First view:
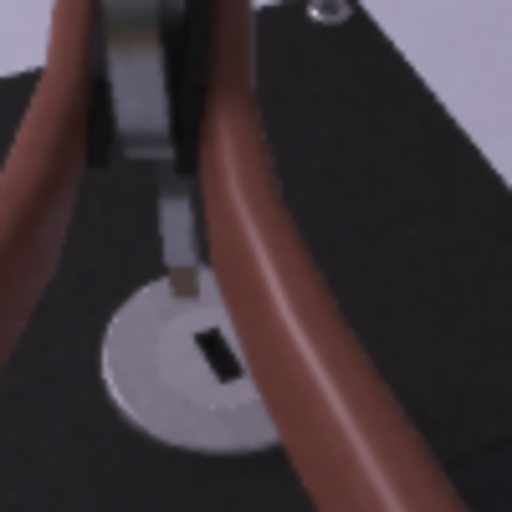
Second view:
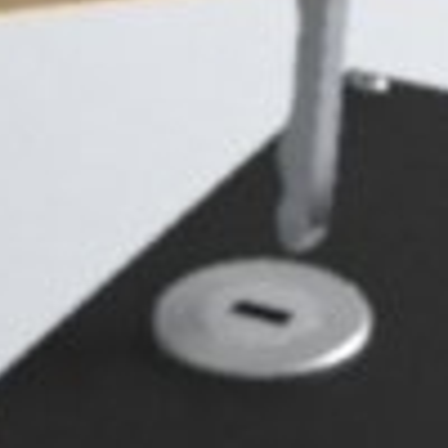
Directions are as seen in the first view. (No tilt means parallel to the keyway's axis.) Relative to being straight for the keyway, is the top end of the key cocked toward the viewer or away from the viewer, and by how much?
Toward the viewer, 4°
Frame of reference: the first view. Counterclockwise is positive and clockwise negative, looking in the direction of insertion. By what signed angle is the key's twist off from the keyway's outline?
-28°
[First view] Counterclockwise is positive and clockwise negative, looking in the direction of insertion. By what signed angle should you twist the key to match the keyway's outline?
+28°
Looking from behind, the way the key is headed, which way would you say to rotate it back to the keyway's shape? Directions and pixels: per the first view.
Counterclockwise.
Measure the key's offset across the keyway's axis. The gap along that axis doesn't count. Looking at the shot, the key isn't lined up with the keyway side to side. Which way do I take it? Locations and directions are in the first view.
Right
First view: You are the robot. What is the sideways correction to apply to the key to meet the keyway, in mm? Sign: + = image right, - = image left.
+3.6 mm
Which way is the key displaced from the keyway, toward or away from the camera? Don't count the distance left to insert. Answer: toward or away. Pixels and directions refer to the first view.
away
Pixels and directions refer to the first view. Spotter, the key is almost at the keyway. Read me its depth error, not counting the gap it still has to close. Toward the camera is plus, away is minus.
-1.1 mm
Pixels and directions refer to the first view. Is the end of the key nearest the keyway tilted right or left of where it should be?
right
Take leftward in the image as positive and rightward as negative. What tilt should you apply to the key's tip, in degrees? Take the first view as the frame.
7°
